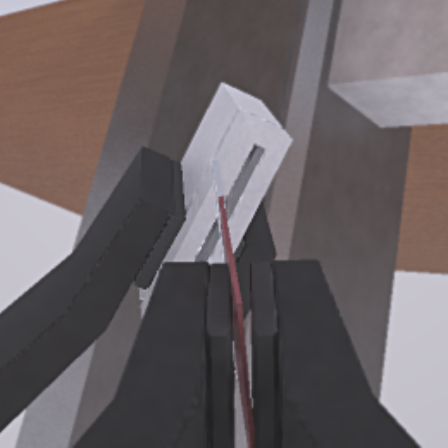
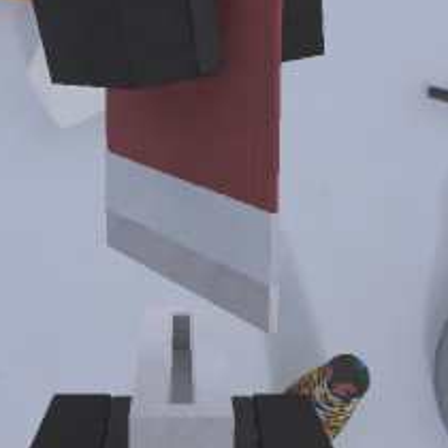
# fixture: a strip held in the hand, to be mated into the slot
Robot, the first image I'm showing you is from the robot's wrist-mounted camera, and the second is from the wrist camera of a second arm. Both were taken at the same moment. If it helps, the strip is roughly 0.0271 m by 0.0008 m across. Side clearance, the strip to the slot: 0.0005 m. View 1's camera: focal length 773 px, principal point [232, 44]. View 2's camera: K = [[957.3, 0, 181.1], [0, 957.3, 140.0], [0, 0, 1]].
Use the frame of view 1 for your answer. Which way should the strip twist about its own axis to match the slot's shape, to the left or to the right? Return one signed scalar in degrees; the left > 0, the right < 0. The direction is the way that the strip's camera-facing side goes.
-33
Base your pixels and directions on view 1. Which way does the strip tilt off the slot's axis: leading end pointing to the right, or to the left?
Right
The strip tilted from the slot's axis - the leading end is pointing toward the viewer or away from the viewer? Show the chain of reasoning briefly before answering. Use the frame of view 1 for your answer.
If it were straight, the strip would be seen about 26° from end-on
It's seen about 32° from end-on
Its rear end leans 32 - 26 = 6° away from the viewer, so its leading end points toward the viewer
Final answer: Toward
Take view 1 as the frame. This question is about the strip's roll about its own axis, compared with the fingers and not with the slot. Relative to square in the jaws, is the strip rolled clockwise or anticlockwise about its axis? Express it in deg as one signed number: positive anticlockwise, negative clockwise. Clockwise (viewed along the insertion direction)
4
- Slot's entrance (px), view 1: [216, 231]
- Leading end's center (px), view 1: [224, 248]
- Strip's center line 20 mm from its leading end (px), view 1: [238, 343]
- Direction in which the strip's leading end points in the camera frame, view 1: [-0.10, -0.30, 0.95]
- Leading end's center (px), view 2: [181, 283]
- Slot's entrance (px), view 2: [181, 350]
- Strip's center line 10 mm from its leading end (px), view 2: [181, 177]
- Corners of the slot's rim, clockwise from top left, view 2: [173, 312], [190, 312], [193, 403], [169, 403]
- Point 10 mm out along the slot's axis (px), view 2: [181, 243]
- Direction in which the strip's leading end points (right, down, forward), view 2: [0.00, 0.98, 0.21]
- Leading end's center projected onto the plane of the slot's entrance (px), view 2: [181, 350]
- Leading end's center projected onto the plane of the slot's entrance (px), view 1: [217, 229]
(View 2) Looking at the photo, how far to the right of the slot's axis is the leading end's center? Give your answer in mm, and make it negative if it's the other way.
0.0
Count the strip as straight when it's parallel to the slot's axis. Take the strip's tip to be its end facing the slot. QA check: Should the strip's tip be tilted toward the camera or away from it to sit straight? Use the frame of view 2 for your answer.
The tip should be tilted 8° toward the camera.
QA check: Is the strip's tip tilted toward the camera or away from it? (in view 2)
The tip is tilted 8° away from the camera.
